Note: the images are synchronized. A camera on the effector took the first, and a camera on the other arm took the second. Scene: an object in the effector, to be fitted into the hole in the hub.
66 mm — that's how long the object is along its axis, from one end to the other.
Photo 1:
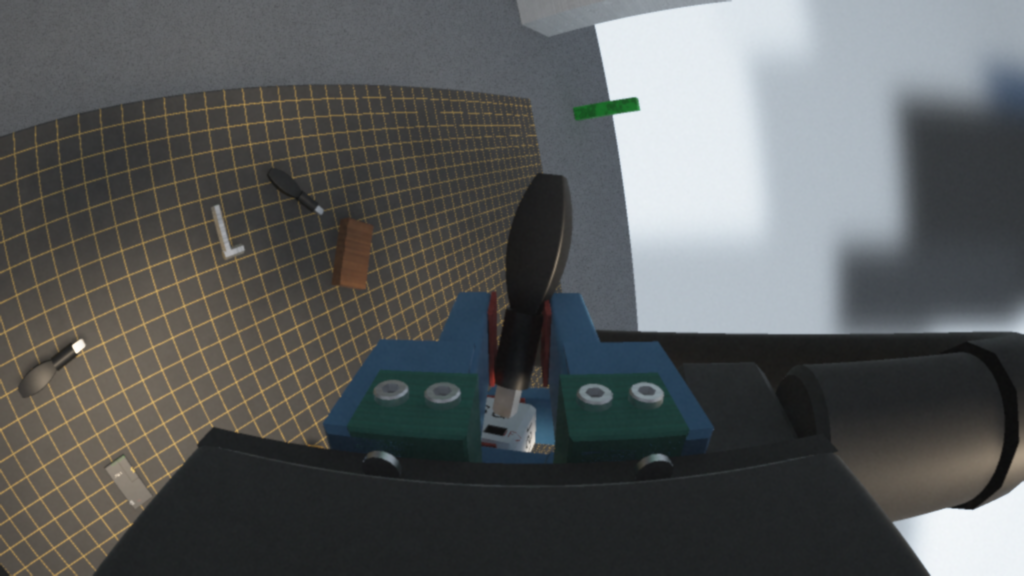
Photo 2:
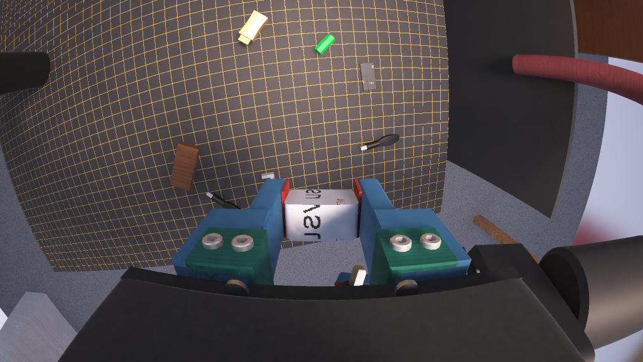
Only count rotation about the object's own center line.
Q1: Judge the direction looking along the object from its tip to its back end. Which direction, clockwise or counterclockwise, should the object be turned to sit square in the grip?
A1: clockwise

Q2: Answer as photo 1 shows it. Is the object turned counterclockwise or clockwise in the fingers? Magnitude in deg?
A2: 27° clockwise
